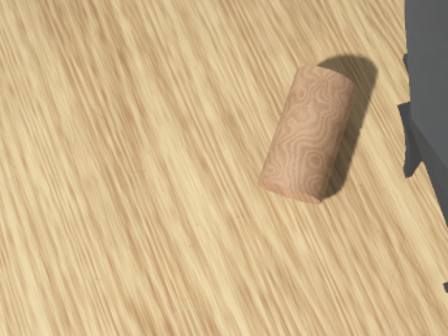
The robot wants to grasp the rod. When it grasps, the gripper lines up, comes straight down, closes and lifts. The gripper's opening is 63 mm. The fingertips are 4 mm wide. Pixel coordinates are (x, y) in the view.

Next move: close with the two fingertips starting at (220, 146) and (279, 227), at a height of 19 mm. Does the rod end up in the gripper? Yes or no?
No
